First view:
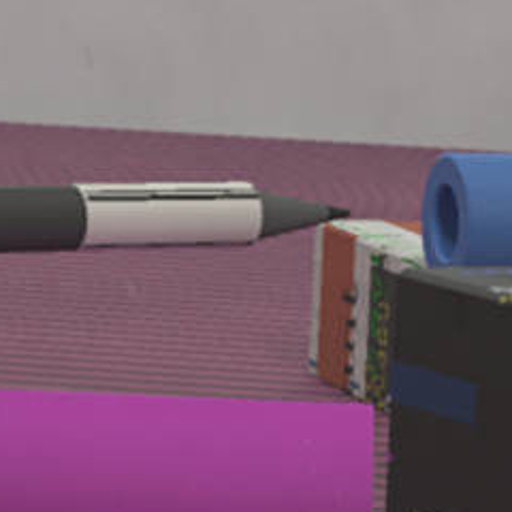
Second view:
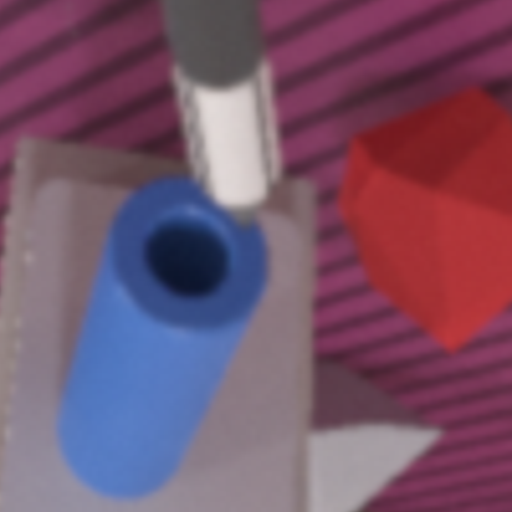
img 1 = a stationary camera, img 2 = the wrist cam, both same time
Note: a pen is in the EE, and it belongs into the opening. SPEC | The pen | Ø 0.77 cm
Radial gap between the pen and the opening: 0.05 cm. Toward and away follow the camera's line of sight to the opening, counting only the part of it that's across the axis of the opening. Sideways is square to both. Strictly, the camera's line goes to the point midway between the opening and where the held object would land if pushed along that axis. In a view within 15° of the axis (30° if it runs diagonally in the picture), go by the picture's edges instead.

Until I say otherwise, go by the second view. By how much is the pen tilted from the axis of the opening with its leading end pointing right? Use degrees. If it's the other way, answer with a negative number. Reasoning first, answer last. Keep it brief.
Leading end at [246, 226]
30 mm back along its center line: [225, 90]
If it were straight, that would be at [302, 98]
The difference has a component of 74.2 px left
At about 12.12 px/mm, that's 74.2 / 12.12 = 6.1 mm
Its rear end leans asin(6.1 / 30) = 12° that way, so its leading end points right
Answer: +12
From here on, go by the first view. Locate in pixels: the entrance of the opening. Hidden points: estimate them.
[444, 222]
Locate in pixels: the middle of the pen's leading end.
[349, 213]
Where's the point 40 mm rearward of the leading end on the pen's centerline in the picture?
[54, 218]
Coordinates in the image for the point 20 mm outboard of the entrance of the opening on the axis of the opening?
[286, 221]
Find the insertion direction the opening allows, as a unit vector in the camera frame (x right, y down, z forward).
[0.93, 0.04, 0.36]
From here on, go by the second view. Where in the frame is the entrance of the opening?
[188, 252]
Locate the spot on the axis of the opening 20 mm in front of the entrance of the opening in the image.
[217, 177]
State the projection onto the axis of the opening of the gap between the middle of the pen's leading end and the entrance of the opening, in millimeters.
10.7 mm
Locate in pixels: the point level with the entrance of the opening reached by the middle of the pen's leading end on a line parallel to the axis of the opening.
[229, 264]
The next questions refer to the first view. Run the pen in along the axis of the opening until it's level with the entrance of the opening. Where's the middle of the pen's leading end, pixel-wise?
[432, 214]
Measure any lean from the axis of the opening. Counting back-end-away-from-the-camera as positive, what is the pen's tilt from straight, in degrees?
-12 degrees
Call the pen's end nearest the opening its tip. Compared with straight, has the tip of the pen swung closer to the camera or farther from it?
farther
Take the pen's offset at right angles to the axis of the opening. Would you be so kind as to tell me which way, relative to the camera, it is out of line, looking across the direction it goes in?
Away from the camera
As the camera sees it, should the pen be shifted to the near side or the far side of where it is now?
the near side
